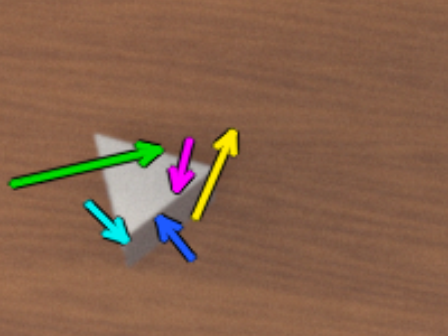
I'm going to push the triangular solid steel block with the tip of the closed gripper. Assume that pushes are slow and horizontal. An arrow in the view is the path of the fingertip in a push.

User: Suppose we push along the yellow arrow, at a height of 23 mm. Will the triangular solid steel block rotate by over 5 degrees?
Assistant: Yes.
